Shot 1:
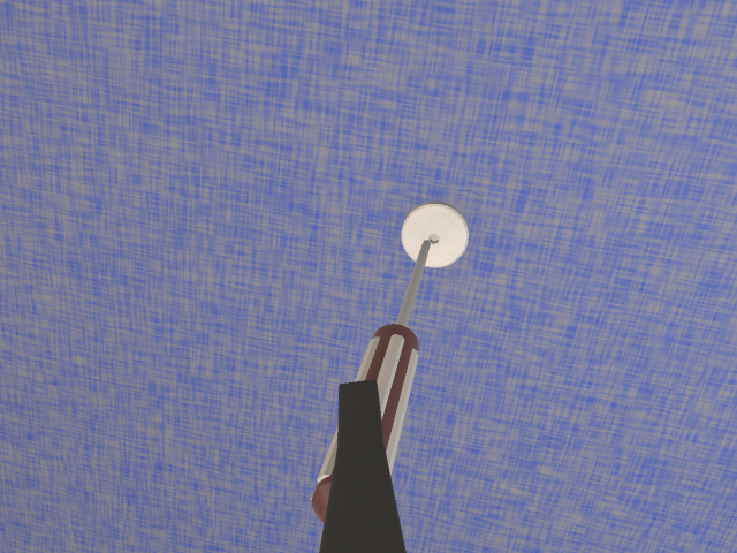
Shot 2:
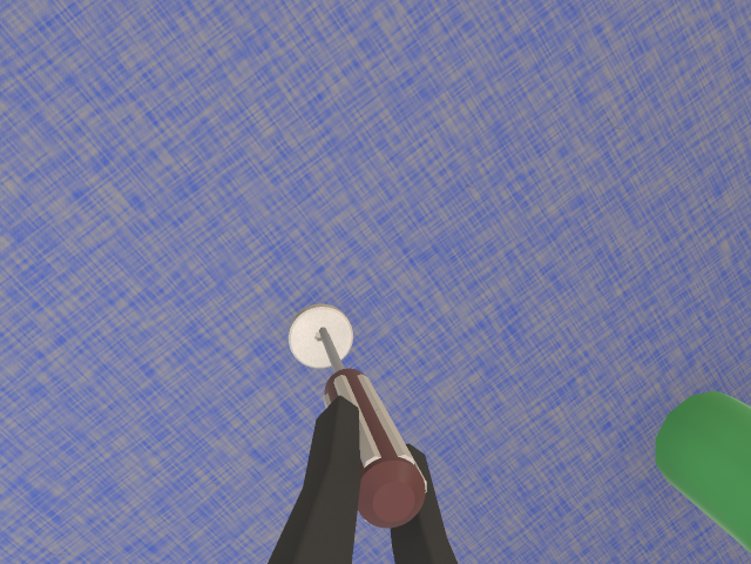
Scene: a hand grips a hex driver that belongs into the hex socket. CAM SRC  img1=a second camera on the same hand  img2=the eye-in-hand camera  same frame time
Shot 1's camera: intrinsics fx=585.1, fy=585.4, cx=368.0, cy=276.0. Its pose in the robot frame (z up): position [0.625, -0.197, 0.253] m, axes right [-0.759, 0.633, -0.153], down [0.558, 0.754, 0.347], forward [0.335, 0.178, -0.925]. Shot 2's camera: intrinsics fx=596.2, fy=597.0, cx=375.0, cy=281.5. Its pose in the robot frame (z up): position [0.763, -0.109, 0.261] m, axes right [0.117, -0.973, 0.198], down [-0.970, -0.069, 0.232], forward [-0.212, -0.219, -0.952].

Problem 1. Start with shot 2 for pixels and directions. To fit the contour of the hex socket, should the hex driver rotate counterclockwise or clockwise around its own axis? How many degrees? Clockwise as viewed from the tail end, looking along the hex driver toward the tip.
Can't tell exactly from this view: probably between 1° clockwise and 31° counterclockwise. A closer look or another angle would help.

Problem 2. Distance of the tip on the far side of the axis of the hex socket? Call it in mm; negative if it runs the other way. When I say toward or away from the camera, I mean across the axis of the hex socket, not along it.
-3

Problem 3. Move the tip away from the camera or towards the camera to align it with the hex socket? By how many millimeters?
away, 3 mm

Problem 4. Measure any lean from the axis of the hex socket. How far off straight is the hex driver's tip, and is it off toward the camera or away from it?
5°, away from the camera

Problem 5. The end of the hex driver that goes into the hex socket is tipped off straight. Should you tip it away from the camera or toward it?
toward
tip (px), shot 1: (426, 243)
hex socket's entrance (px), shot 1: (433, 239)
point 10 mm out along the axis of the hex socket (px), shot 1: (432, 246)
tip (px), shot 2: (322, 330)
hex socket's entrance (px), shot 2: (320, 336)
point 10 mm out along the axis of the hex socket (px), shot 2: (322, 344)
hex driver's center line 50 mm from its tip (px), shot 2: (335, 361)
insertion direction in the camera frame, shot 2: [-0.20, -0.23, 0.95]
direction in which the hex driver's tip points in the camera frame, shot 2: [-0.18, -0.14, 0.97]
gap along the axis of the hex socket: 1 mm
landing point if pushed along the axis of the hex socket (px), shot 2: (322, 329)
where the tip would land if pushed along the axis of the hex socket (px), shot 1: (426, 242)
